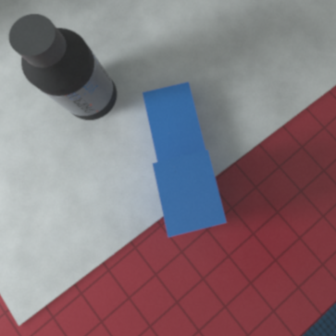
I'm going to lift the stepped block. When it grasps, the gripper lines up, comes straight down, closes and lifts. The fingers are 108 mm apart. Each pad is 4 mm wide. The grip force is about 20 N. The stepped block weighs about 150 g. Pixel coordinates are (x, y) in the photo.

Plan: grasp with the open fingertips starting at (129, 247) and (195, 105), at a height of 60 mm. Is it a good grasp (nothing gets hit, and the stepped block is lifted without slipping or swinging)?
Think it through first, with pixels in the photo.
Way in: clear.
Between the pads: nothing. They close 7 mm short of it.
Answer: No
